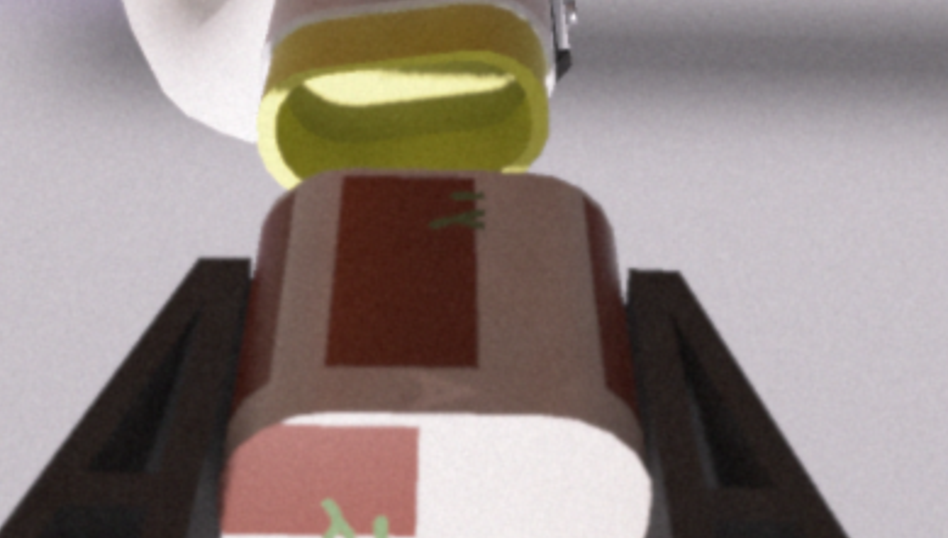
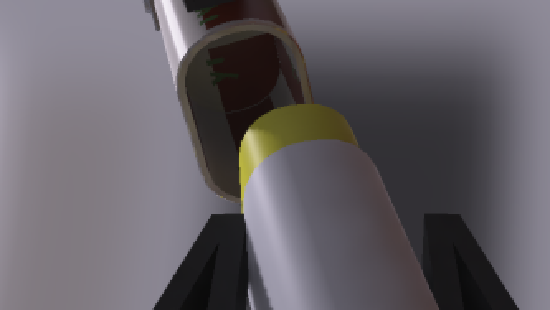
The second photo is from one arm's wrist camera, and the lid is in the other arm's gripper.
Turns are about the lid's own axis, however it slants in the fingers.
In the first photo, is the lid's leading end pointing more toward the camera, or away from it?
away
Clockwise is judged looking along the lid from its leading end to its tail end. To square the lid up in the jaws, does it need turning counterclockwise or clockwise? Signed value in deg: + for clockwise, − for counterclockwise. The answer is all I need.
0
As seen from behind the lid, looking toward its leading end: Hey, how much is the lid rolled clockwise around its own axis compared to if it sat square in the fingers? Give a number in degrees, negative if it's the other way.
0
